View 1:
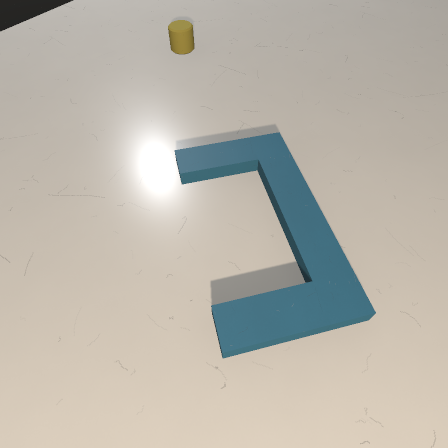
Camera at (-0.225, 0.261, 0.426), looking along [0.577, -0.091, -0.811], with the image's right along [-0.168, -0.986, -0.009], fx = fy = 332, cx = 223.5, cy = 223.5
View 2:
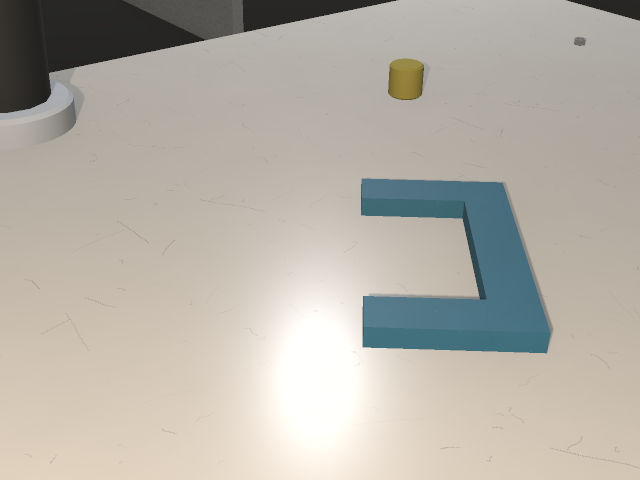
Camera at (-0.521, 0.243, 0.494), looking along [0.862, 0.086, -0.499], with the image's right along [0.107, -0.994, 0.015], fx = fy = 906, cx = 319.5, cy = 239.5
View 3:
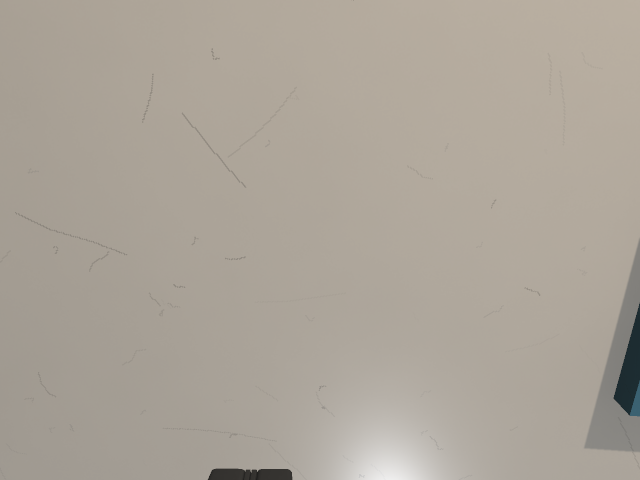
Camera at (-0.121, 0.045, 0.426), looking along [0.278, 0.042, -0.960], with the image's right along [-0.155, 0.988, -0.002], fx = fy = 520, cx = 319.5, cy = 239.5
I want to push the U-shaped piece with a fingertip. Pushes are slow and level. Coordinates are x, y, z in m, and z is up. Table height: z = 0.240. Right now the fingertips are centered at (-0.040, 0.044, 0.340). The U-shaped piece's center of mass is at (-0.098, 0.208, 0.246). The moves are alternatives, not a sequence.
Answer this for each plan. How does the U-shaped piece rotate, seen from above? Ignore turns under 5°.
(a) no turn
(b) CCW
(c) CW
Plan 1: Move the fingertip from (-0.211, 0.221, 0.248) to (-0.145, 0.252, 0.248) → c
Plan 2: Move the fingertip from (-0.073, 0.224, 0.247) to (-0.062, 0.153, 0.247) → c
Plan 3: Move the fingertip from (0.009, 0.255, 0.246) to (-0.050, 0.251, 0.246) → b
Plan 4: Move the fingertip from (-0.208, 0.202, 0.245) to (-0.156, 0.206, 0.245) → a
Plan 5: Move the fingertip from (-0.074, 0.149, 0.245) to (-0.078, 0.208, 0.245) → b
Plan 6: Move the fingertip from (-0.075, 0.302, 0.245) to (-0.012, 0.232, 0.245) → c
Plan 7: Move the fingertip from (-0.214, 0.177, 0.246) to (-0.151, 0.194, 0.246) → a
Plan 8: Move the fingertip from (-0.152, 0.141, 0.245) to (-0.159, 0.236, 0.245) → c
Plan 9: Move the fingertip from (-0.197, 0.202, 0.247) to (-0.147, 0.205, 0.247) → a
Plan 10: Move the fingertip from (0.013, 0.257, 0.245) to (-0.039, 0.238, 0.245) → a
